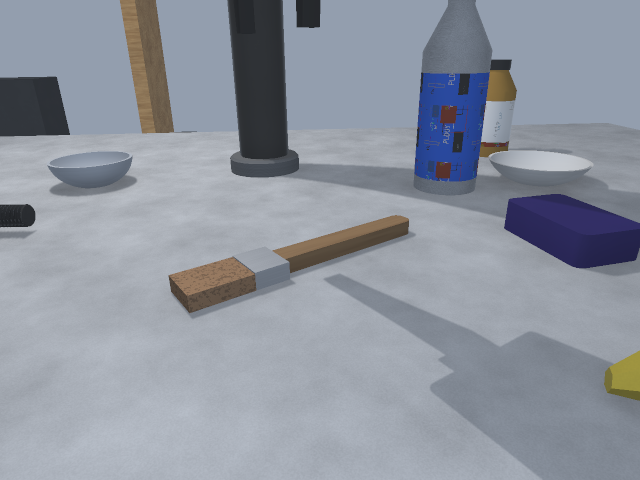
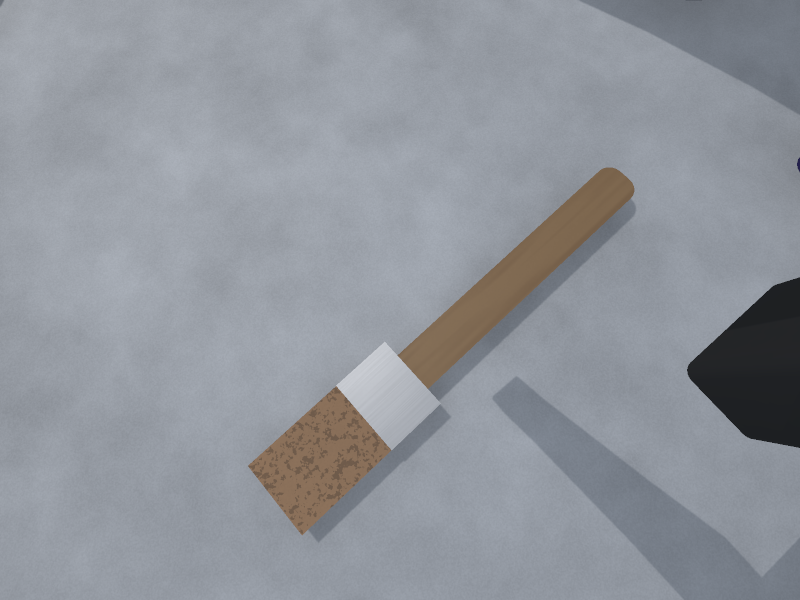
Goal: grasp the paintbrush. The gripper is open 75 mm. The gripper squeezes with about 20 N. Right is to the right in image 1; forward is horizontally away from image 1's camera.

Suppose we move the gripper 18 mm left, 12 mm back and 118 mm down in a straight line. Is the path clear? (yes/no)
yes
